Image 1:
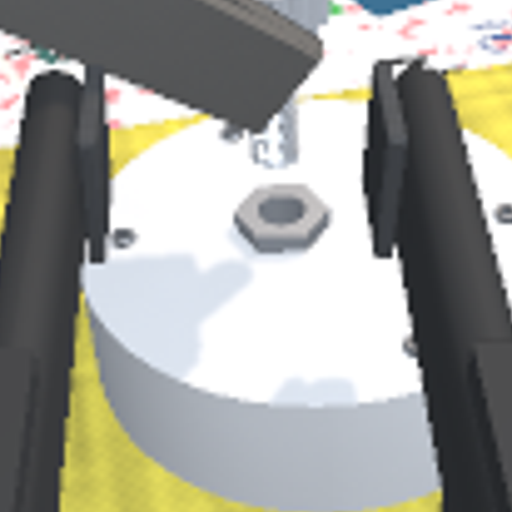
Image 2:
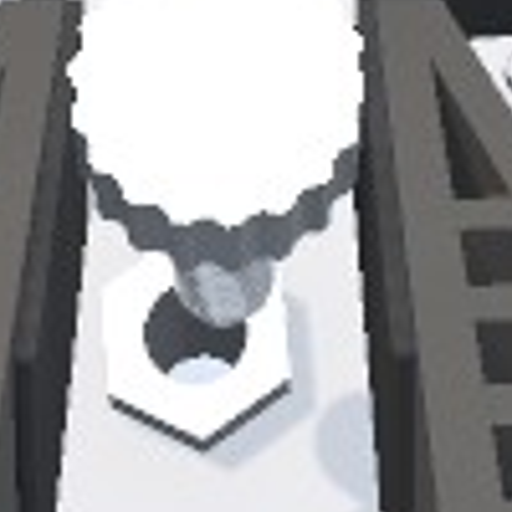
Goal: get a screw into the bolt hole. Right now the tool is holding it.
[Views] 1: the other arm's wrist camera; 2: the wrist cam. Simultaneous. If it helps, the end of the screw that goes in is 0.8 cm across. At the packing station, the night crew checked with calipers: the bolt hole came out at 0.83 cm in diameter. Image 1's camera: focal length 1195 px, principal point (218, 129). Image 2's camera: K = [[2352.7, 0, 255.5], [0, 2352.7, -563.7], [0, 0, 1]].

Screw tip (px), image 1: (275, 156)
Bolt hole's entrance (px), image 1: (281, 209)
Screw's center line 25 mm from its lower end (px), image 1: (267, 23)
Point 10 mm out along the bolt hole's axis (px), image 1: (278, 162)
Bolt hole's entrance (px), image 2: (195, 332)
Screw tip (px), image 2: (223, 273)
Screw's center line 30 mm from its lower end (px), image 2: (218, 106)
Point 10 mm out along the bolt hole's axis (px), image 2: (190, 287)
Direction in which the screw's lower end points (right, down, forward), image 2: [0.00, 0.64, 0.77]
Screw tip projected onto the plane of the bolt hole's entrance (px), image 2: (228, 333)
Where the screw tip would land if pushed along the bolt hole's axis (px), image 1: (279, 219)
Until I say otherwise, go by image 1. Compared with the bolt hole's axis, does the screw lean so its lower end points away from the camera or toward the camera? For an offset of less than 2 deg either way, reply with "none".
none
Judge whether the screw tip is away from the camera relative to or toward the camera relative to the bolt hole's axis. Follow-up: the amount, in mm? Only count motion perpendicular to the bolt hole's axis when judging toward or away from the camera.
Toward, 2.6 mm
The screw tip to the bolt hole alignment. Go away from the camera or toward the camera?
Away
